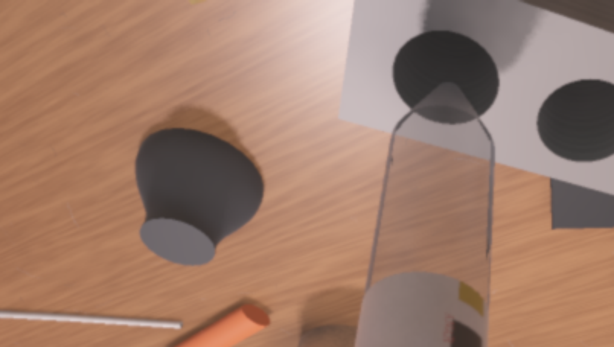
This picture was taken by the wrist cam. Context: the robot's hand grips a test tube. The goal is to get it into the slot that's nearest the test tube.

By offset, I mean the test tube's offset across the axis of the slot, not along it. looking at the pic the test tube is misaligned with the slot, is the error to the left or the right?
to the right
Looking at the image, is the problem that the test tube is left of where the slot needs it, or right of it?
It's right of it.
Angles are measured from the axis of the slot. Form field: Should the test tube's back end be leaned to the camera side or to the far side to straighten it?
The back end should be leaned 1.8° to the far side.
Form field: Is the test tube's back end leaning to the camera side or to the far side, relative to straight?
The back end leans 1.8° to the camera side.
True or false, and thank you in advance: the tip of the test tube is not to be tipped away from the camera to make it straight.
True
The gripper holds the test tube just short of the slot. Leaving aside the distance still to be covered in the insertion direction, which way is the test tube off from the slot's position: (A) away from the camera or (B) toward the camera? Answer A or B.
A
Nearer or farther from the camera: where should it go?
nearer
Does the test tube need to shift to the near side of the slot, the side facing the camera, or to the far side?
near
